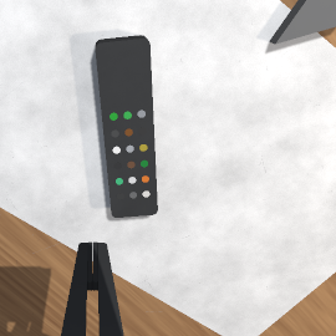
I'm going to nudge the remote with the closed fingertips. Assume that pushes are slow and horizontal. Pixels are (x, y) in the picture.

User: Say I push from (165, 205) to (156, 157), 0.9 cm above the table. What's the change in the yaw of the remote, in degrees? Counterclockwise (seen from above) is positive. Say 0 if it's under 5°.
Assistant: 0
